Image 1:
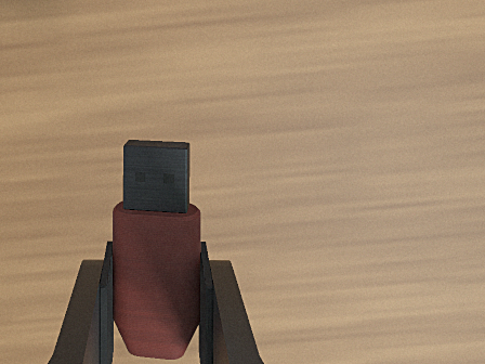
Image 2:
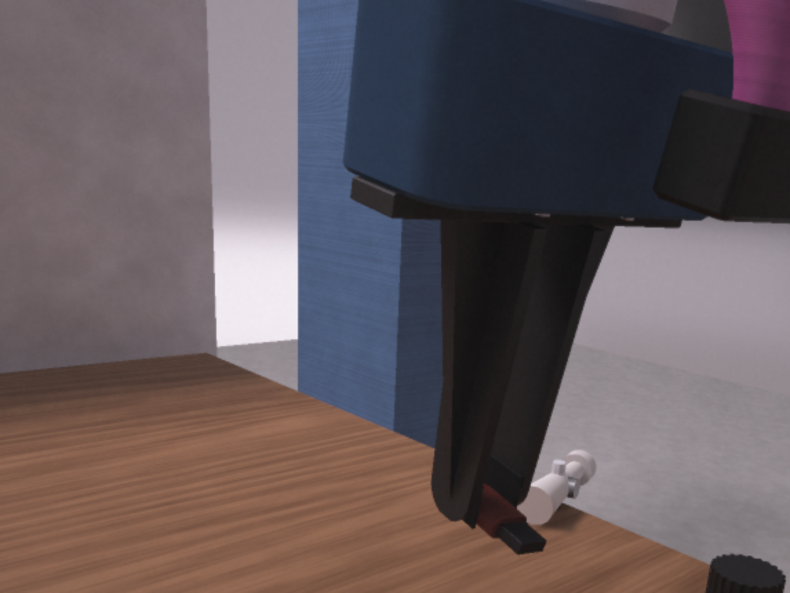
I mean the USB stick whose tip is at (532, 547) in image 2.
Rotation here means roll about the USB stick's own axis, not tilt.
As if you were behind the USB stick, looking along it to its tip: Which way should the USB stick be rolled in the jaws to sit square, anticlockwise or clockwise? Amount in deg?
9° clockwise

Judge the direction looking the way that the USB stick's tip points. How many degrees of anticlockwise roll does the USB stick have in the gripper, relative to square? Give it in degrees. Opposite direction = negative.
9
